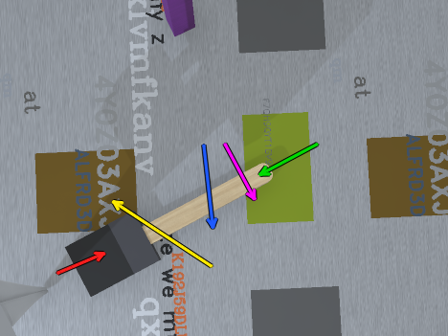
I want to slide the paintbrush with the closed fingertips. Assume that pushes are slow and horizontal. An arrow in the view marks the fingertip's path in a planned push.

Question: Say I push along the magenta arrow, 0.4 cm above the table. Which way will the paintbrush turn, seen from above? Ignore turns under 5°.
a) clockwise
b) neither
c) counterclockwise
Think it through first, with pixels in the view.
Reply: The push goes from [225, 144] to [254, 198].
In the view, it goes mostly down.
The center of mass is at [152, 232].
The push's line passes right of the center of mass.
Pushing down, right of the center of mass, turns it clockwise.
Answer: a
